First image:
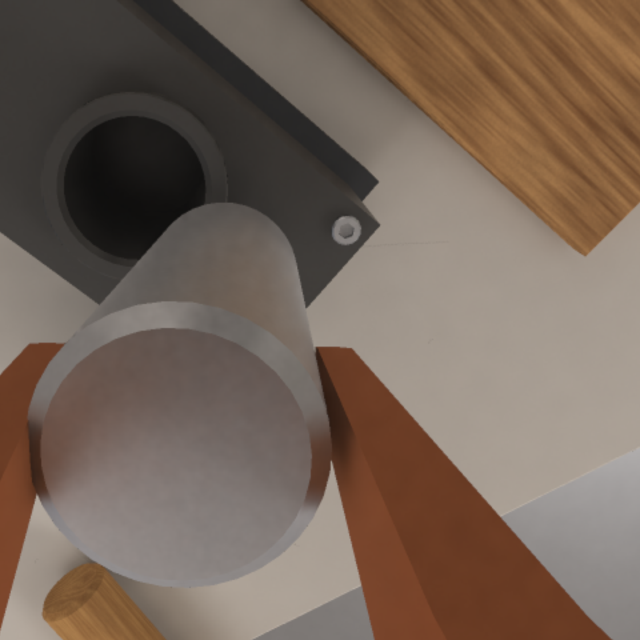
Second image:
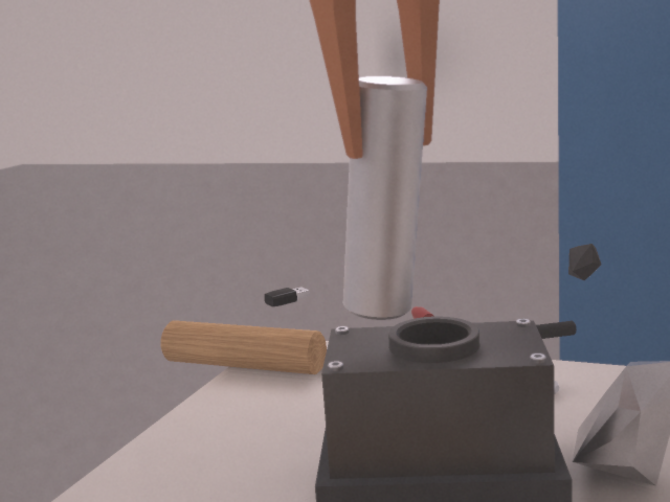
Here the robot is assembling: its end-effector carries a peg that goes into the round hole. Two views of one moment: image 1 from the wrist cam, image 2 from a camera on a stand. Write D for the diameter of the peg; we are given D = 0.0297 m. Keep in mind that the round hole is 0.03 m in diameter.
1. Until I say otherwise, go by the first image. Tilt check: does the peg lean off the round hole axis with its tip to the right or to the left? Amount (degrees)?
right, 3°

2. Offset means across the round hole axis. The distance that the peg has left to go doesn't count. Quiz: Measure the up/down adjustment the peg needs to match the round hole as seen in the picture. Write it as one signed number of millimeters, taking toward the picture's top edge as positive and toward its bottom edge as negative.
+15 mm

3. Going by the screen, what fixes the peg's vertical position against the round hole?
Bring it higher

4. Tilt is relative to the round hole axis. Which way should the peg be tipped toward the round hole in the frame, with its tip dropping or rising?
rising

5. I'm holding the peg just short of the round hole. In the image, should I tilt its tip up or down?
Up
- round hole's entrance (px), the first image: [134, 191]
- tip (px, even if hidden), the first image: [224, 275]
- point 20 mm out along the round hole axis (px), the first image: [125, 211]
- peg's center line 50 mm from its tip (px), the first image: [207, 335]
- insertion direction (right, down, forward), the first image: [0.01, -0.41, 0.91]
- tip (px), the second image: [377, 308]
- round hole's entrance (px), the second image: [433, 331]
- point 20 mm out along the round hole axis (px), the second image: [431, 287]
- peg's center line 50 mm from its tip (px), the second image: [383, 196]
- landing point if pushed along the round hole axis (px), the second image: [378, 333]
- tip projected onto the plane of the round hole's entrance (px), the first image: [223, 260]
